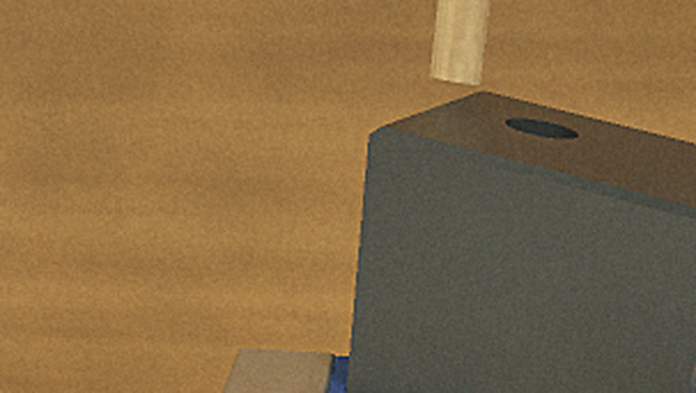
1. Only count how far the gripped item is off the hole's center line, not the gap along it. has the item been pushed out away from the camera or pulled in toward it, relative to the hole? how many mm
pushed out away from the camera, 7.9 mm

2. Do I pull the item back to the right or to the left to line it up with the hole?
right

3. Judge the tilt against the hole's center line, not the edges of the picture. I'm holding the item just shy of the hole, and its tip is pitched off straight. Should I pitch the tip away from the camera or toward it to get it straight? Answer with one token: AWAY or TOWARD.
AWAY

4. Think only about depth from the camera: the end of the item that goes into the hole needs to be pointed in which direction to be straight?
Away from the camera
